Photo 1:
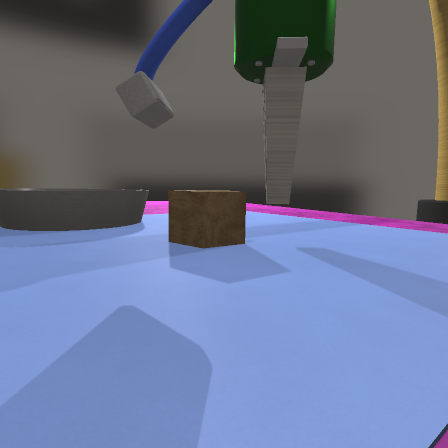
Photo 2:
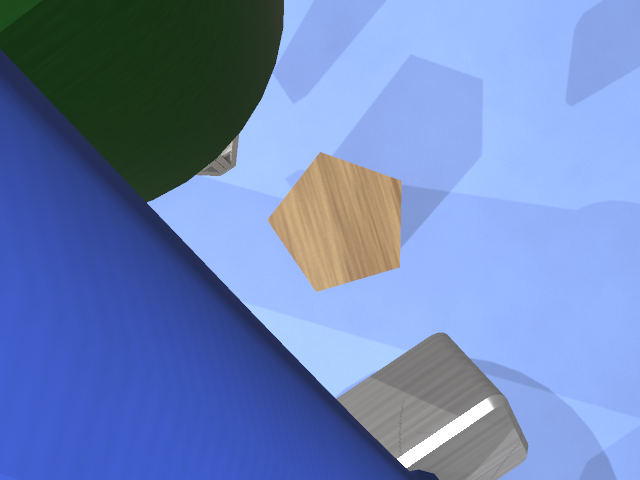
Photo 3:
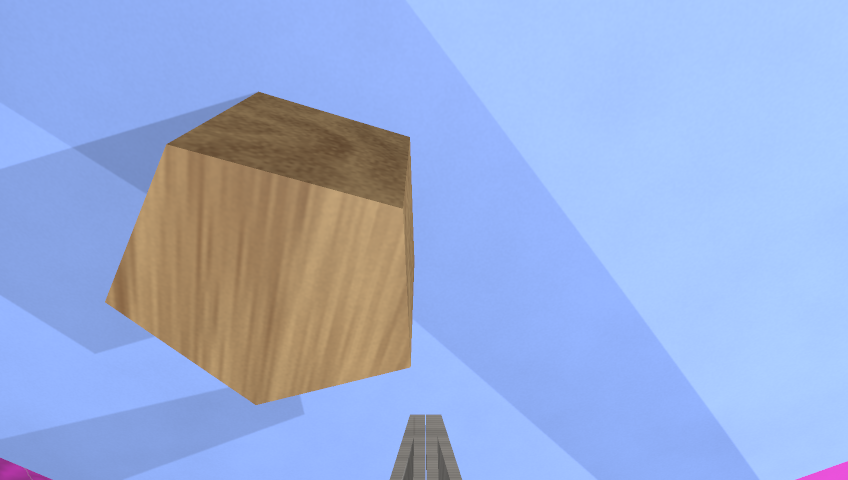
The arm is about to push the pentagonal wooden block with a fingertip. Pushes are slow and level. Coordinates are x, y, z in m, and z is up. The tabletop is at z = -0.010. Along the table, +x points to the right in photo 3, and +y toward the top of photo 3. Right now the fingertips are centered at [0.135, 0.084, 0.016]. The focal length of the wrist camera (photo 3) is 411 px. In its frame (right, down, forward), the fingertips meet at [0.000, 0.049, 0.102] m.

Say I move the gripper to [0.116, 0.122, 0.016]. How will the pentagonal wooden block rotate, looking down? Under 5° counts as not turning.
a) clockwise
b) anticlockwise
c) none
c

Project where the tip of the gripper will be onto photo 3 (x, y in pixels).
[327, 319]
